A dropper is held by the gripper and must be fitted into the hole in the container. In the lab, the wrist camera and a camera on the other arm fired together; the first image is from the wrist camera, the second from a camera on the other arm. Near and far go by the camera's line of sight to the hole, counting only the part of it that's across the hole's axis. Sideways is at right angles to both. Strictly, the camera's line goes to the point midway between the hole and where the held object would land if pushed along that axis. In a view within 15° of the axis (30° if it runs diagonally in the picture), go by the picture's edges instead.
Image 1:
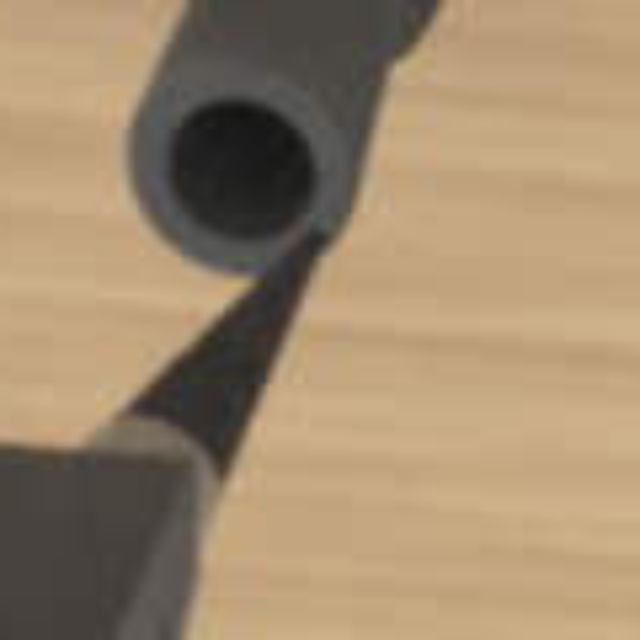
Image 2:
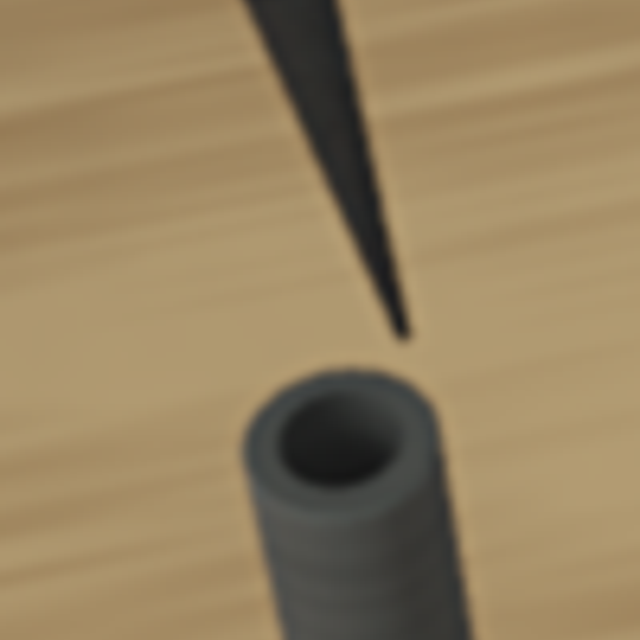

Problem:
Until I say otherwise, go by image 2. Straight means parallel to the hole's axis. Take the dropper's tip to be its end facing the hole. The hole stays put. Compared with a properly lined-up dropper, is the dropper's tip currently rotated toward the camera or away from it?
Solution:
The tip is rotated 4° toward the camera.
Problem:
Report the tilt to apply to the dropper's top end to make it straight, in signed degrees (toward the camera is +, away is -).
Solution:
+4°
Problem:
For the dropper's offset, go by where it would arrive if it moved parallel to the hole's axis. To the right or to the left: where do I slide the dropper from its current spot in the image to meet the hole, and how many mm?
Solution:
To the left, 5.3 mm
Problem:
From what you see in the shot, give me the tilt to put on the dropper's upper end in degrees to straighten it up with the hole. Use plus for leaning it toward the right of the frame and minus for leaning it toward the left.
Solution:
6°
